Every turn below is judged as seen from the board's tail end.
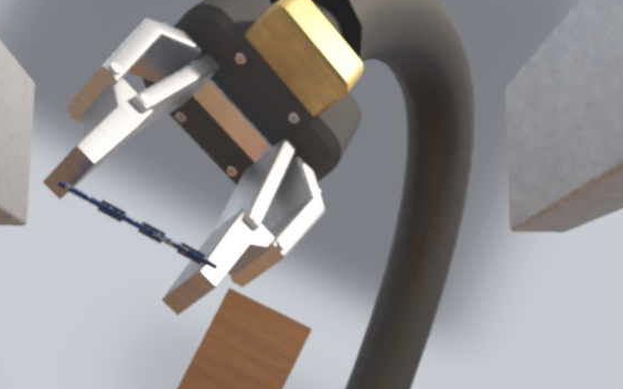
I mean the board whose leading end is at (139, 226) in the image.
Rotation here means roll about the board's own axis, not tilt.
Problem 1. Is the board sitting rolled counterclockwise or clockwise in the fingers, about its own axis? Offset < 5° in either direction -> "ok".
Clockwise
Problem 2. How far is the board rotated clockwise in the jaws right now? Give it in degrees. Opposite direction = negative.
17
